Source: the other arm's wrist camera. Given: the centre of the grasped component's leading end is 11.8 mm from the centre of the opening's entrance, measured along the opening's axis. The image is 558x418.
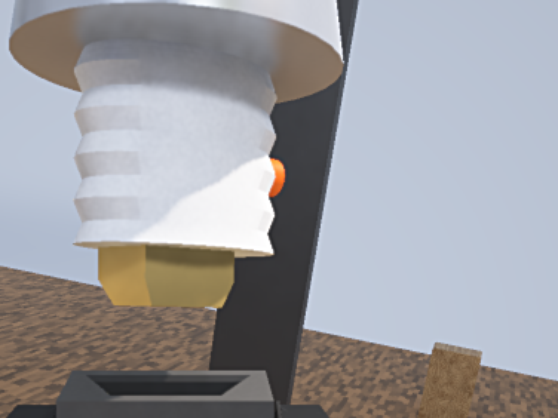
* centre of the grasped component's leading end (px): [177, 306]
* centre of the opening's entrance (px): [167, 384]
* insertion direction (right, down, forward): [0.00, 0.96, 0.28]
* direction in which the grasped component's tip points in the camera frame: [-0.02, 1.00, 0.05]
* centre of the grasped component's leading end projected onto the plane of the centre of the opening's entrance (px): [178, 387]
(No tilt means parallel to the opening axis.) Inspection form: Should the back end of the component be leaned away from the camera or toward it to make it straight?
The back end should be leaned 13° toward the camera.
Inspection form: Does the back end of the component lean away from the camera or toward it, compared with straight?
The back end leans 13° away from the camera.
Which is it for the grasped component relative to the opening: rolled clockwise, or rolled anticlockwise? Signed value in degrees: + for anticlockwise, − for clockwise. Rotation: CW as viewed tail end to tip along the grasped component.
+32
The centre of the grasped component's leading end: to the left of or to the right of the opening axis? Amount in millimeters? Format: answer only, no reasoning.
2 mm right
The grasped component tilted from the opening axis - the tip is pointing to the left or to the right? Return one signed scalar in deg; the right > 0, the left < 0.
-1
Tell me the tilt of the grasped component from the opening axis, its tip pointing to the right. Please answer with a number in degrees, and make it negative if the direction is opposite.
-1
